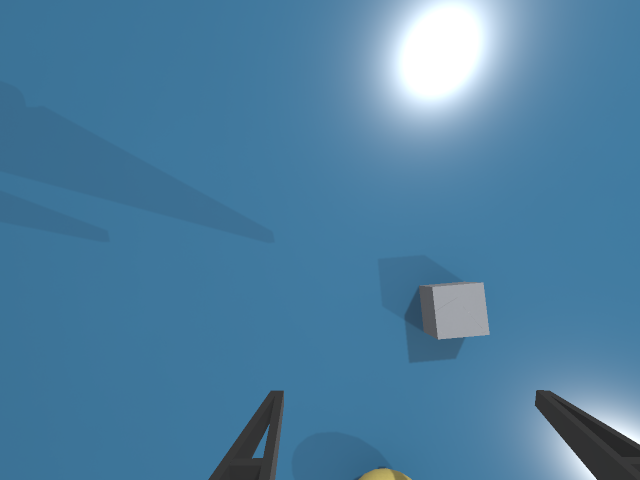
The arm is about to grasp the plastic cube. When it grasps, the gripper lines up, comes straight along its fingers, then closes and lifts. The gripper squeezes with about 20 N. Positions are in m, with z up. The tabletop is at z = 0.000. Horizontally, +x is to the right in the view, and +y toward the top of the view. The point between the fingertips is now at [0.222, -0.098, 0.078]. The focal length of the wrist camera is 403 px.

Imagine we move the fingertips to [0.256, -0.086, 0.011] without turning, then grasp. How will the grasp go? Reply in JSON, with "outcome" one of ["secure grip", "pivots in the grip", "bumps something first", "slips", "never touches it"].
{"outcome": "secure grip"}

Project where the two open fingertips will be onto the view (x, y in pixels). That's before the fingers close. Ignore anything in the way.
[379, 317] and [527, 318]

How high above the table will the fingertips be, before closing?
0.011 m

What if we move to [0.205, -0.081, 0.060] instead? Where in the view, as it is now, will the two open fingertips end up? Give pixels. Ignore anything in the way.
[229, 318] and [440, 318]

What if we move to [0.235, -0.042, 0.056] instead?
[333, 189] and [530, 190]
